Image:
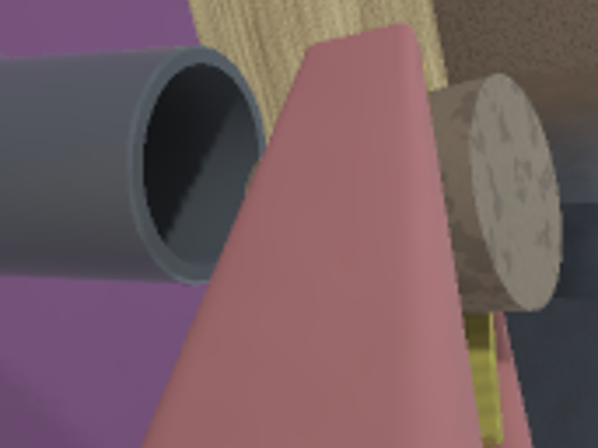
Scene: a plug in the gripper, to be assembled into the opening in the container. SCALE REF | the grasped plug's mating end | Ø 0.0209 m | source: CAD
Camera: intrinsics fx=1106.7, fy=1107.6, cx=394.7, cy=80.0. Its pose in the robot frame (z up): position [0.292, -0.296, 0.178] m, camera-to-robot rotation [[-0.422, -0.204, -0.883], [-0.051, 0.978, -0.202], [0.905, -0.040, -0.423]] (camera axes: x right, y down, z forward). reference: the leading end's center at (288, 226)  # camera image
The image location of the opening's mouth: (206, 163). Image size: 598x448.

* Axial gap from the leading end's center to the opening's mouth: 9.0 mm
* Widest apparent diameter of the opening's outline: 201 px
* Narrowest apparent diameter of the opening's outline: 117 px

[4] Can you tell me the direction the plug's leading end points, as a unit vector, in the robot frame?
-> [-0.05, 0.14, -0.99]
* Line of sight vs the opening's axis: 55.2 degrees

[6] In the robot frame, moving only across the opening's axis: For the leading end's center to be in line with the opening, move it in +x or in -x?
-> +x
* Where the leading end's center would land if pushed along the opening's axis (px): (215, 224)
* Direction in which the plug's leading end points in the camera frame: [-0.88, 0.19, 0.43]

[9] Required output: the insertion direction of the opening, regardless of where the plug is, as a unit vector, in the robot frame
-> [0.00, 0.00, -1.00]
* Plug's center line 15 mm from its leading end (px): (418, 206)

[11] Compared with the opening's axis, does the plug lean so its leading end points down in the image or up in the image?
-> Down

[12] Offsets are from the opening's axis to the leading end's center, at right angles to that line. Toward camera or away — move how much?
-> 2.0 mm toward the camera.
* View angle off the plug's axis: 57.7 degrees
